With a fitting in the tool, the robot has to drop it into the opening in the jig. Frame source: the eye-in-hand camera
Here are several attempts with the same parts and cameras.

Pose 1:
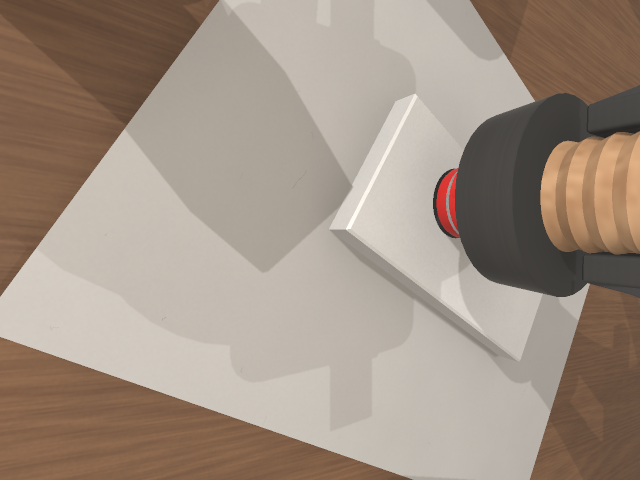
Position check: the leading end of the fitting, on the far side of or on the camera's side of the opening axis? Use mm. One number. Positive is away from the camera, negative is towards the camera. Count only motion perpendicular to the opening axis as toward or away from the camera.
0.0
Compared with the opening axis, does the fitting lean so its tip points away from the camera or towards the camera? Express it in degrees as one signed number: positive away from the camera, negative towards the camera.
0.0
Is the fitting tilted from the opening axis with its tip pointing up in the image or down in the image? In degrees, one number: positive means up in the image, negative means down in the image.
0.1

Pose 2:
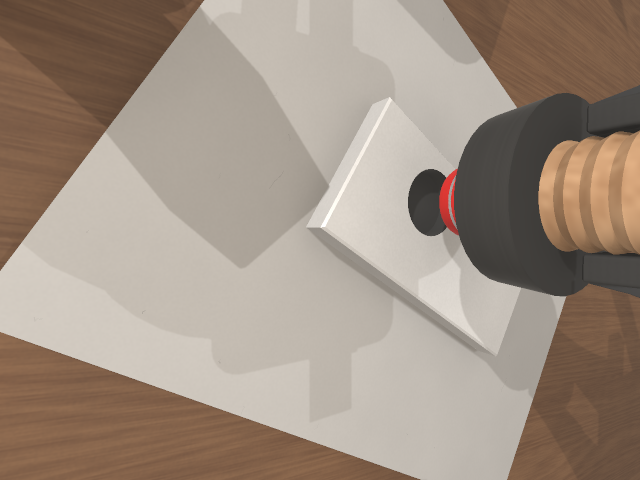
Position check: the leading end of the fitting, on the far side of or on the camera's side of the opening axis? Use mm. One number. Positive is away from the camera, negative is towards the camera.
4.8
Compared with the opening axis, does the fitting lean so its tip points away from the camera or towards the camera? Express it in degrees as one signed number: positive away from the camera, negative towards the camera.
2.5
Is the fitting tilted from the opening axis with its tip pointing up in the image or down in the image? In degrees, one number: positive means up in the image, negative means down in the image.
0.3

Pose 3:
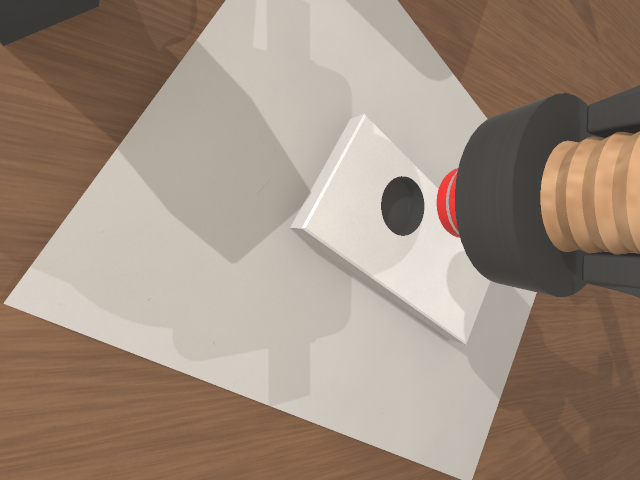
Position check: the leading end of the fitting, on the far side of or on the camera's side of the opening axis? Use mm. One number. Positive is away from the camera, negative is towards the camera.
0.0
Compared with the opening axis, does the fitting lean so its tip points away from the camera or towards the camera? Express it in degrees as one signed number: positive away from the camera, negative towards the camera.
0.0
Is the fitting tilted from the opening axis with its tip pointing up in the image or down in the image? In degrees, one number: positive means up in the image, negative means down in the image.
0.0

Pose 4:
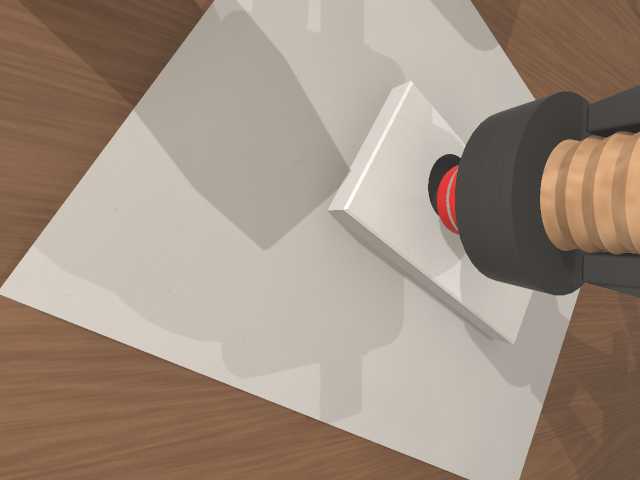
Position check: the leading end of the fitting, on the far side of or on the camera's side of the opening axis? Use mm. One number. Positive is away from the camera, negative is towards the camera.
-2.2
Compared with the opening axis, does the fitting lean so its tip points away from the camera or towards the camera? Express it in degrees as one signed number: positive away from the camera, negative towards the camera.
0.1
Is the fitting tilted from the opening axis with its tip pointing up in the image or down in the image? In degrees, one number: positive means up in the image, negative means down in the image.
1.2
